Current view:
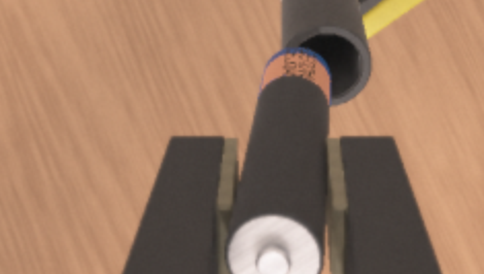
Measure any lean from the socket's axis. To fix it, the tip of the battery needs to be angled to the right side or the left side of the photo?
It needs to be angled to the left side.
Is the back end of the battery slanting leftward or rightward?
It slants leftward.
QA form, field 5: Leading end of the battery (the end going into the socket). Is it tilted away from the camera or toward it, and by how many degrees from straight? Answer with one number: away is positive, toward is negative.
4°
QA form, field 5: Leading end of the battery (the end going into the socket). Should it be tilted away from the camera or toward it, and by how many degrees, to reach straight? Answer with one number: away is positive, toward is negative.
-4°
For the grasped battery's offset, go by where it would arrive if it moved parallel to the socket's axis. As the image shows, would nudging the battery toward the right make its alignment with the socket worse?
No
